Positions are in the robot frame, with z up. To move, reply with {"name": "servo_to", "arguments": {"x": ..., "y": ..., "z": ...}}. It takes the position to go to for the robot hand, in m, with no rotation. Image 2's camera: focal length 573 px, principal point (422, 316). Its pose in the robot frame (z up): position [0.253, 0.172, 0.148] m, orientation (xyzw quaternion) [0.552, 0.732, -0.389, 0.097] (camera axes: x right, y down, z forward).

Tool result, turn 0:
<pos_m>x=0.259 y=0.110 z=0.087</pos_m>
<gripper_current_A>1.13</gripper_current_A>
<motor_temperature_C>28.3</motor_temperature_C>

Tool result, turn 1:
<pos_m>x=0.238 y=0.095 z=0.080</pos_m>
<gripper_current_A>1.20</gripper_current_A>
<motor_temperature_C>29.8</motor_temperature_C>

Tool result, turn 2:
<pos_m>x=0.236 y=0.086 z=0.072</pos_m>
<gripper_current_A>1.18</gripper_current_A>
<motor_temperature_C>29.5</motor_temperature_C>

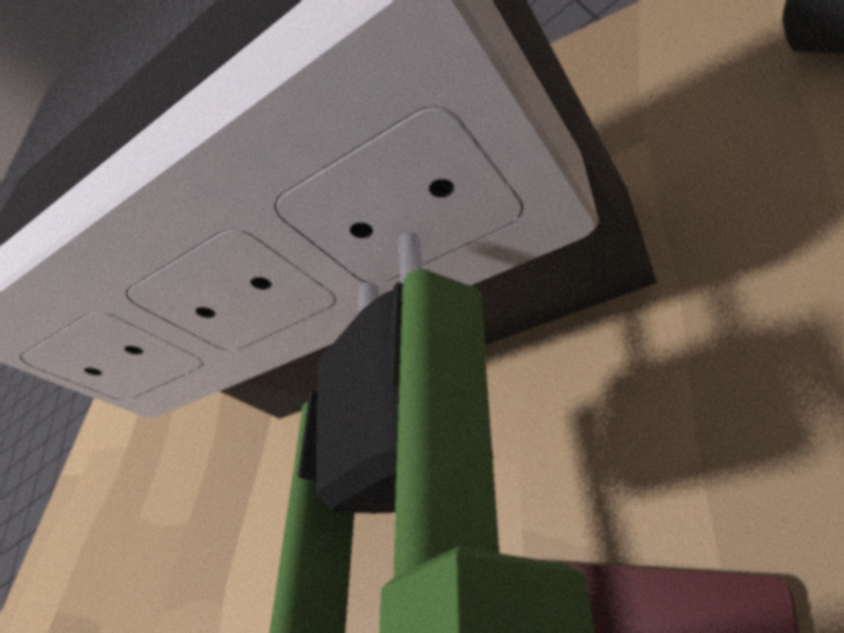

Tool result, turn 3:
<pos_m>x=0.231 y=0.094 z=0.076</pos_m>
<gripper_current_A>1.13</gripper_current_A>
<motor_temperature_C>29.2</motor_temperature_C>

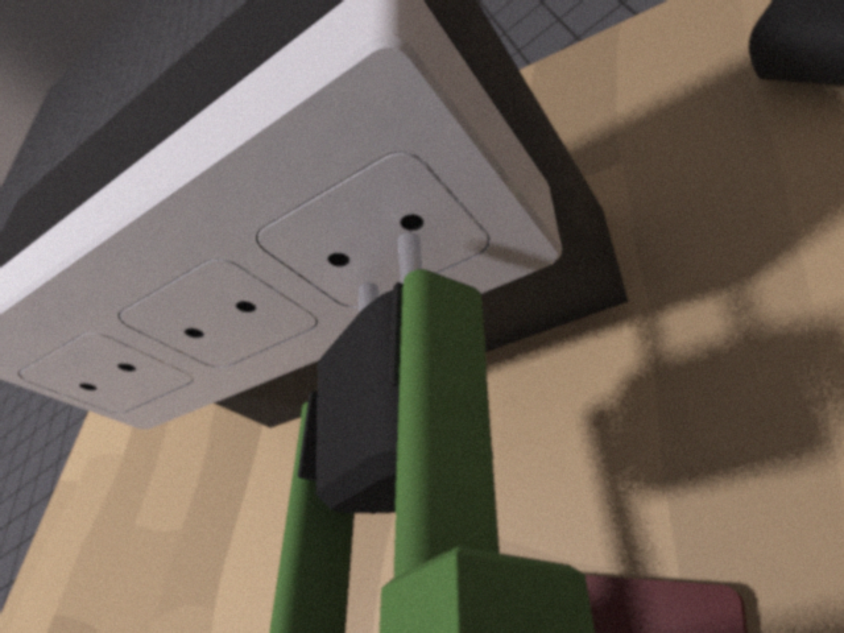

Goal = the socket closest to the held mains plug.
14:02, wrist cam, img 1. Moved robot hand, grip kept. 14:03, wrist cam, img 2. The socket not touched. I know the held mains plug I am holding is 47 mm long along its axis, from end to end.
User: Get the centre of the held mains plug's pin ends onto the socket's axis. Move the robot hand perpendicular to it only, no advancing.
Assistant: {"name": "servo_to", "arguments": {"x": 0.231, "y": 0.094, "z": 0.080}}
